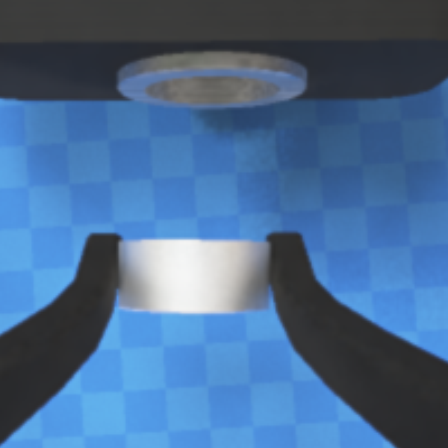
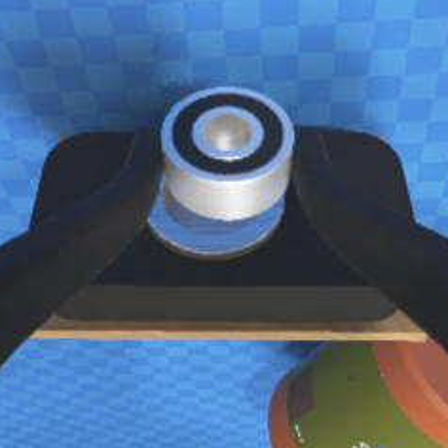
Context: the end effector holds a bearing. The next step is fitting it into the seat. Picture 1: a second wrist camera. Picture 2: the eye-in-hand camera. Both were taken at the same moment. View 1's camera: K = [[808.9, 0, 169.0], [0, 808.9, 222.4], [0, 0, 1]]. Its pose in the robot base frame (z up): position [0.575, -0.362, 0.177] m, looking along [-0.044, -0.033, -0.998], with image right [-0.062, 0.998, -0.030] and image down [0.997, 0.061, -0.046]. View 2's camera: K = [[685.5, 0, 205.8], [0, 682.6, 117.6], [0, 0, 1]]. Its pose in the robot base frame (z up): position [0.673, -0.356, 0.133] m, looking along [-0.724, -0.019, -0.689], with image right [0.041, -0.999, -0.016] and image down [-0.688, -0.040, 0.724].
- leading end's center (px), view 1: (194, 242)
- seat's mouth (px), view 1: (211, 91)
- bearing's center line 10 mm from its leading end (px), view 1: (193, 305)
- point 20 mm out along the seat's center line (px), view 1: (211, 203)
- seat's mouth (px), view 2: (213, 192)
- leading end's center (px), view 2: (226, 168)
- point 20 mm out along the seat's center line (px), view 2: (212, 135)
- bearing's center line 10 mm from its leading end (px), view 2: (227, 133)
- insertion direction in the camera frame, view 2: [0.02, 0.69, 0.72]
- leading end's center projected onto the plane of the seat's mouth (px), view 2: (226, 247)
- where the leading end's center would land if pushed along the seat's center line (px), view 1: (194, 71)
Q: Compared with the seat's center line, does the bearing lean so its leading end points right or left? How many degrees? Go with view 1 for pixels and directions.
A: 0°
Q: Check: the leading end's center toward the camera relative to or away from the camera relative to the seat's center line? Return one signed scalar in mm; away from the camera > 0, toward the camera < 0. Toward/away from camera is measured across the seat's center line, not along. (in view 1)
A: -15
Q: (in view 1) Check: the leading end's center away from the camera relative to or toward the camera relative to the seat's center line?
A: toward
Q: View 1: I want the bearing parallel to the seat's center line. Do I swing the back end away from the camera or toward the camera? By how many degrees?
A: 0°
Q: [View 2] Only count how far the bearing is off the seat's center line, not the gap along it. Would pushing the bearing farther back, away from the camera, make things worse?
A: No
